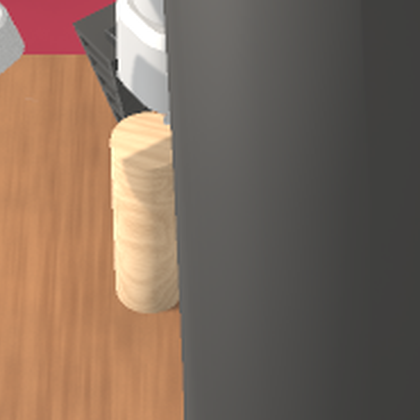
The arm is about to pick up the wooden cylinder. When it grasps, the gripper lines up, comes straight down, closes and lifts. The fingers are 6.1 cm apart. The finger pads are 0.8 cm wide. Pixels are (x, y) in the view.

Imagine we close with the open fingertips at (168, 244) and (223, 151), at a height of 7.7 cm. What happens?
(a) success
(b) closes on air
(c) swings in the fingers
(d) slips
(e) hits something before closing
d
